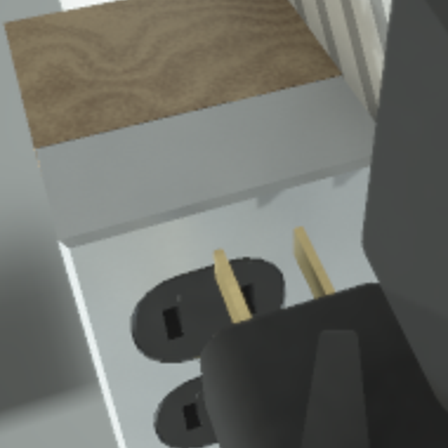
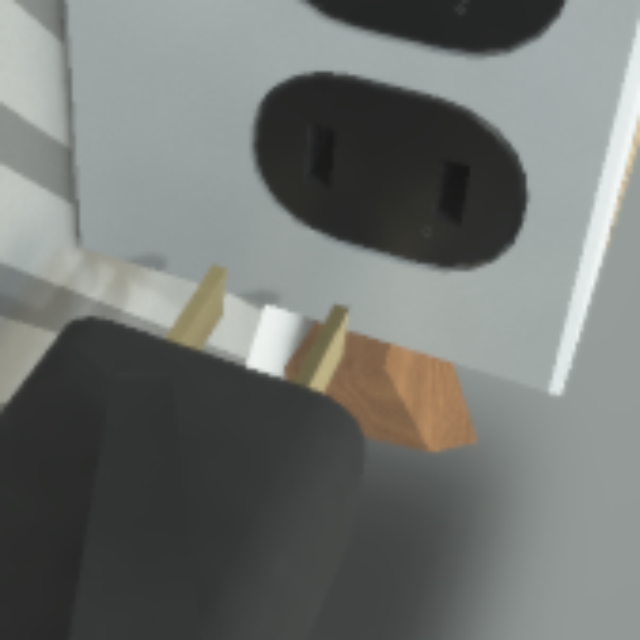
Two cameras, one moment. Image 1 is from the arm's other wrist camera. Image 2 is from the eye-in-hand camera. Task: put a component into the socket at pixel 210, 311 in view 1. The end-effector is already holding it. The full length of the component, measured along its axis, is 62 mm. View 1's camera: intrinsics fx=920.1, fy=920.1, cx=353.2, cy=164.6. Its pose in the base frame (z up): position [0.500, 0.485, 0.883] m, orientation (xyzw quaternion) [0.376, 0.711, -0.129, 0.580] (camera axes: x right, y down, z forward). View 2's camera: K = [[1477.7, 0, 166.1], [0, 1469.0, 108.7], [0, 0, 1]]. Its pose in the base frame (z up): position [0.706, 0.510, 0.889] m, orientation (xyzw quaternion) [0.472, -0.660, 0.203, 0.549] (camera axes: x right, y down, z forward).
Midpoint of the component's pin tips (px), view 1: (258, 250)
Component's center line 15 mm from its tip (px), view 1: (292, 325)
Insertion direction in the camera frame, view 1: [-0.39, -0.59, 0.71]
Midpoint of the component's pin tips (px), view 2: (278, 307)
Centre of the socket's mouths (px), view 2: (384, 174)
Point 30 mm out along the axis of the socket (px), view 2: (270, 406)
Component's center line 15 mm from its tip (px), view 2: (221, 406)
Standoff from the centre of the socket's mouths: 5 mm
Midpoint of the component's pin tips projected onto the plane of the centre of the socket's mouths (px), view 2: (296, 273)
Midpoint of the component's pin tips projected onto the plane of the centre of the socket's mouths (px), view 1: (248, 228)
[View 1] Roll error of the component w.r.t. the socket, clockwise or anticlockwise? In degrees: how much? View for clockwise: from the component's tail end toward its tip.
1° clockwise
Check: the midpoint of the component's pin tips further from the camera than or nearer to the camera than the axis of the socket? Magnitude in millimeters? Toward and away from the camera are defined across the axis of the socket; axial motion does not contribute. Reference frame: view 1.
14 mm nearer
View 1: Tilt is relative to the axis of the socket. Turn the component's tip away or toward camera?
away
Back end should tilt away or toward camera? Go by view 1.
toward
